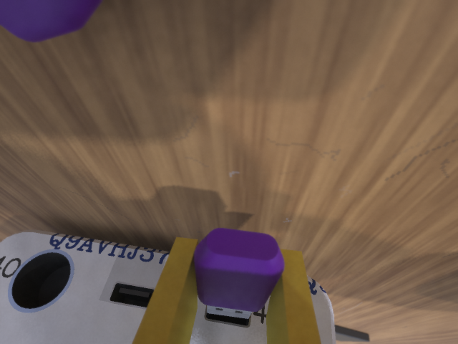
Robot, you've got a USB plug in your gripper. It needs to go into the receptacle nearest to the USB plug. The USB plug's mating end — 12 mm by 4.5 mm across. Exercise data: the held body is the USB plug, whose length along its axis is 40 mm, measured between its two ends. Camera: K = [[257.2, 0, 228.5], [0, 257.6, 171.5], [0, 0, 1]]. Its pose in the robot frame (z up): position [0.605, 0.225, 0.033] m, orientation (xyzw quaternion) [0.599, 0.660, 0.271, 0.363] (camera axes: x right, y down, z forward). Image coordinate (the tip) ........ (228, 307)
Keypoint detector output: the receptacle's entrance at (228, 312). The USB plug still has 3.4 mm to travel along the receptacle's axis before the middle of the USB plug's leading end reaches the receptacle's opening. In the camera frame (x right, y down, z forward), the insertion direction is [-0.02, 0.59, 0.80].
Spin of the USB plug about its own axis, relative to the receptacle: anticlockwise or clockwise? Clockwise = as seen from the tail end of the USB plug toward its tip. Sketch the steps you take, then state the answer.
Across its tip, its midline runs from (208, 304) to (249, 310)
Matched to the receptacle, that would run from (208, 303) to (249, 311)
So it's rolled about 2° anticlockwise
Answer: anticlockwise
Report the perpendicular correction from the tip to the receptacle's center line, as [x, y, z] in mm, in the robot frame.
[0.0, 0.0, 0.7]
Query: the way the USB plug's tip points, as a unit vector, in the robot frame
[0.99, -0.03, 0.11]
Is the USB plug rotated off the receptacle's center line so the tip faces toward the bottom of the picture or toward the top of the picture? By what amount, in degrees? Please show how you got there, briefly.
Tip at (228, 307)
30 mm back along its center line: (237, 265)
If it were straight, that would be at (231, 281)
The difference has a component of 16.3 px toward the top of the picture
At about 5.18 px/mm, that's 16.3 / 5.18 = 3.1 mm
Its tail end leans asin(3.1 / 30) = 6° that way, so its tip points toward the bottom of the picture
Answer: 6° down
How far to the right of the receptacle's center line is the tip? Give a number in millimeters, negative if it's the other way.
0.1
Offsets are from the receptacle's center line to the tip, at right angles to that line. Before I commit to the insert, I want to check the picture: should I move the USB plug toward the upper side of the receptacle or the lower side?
Move it toward the lower side in the picture.
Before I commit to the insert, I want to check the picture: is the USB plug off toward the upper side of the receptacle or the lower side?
It's off toward the upper side in the picture.
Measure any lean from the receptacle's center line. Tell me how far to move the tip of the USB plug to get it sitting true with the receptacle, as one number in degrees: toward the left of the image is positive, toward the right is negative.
-2°
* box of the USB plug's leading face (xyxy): [207, 296, 249, 319]
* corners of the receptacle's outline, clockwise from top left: (209, 299), (250, 306), (248, 326), (205, 318)
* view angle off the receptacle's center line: 8°
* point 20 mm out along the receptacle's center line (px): (229, 299)
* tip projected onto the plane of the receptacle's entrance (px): (228, 309)
